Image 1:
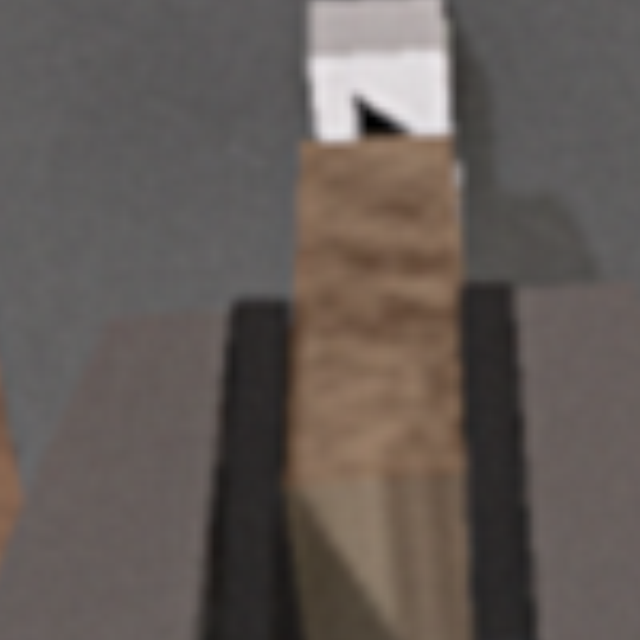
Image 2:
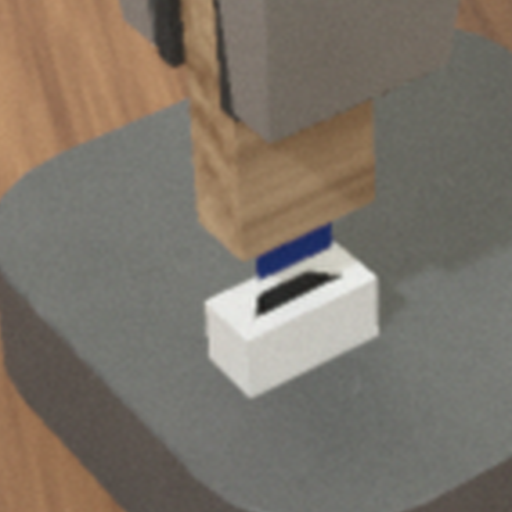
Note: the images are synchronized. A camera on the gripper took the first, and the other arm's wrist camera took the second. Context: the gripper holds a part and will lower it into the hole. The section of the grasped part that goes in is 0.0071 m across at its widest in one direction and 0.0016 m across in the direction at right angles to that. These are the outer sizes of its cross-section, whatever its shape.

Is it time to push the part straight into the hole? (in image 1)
Yes. It's lined up and straight, so push it straight in.
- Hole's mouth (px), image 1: (389,180)
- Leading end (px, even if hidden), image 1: (389,212)
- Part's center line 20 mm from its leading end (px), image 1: (390,456)
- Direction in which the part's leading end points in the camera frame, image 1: [-0.10, -0.58, 0.81]
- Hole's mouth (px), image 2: (291,289)
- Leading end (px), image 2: (289,260)
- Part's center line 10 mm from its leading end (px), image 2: (284,158)
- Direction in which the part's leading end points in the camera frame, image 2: [0.04, 0.84, 0.54]
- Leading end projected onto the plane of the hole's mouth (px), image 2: (291,289)
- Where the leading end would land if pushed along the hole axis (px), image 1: (389,180)
